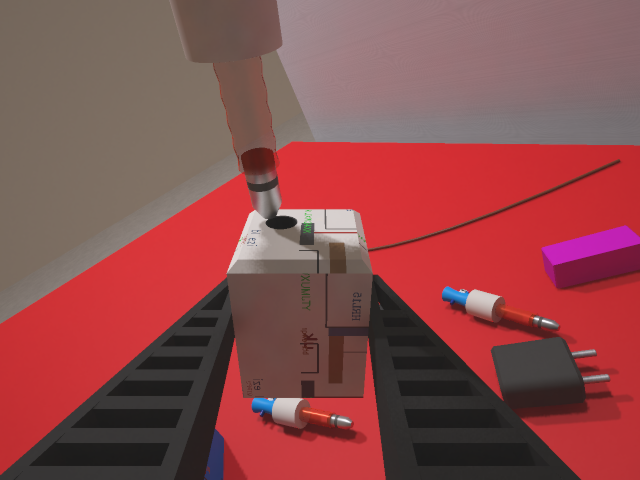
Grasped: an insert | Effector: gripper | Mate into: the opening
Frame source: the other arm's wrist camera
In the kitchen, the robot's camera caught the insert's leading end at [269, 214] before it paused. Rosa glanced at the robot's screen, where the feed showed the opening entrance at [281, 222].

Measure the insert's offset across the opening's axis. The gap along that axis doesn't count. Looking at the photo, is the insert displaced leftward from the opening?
Yes
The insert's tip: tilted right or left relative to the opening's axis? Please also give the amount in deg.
7° right
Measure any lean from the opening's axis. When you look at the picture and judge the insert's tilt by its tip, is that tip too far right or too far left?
The tip is too far right.
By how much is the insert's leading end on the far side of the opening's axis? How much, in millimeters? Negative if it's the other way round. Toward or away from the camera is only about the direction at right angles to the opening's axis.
0.9
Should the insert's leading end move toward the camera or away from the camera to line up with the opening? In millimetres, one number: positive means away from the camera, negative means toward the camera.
-0.9
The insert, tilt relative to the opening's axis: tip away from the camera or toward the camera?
Away
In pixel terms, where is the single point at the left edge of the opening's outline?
[266, 223]
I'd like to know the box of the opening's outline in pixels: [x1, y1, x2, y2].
[266, 215, 296, 228]
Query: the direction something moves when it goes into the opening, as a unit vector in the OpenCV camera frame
[0.00, 0.88, 0.47]
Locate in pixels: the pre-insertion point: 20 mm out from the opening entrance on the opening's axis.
[278, 154]
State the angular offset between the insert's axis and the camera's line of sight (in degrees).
57
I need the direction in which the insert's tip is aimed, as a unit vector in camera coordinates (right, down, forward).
[0.09, 0.78, 0.62]
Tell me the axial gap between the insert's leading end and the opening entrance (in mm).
2.1
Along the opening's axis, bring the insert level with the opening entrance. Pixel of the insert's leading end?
[270, 221]
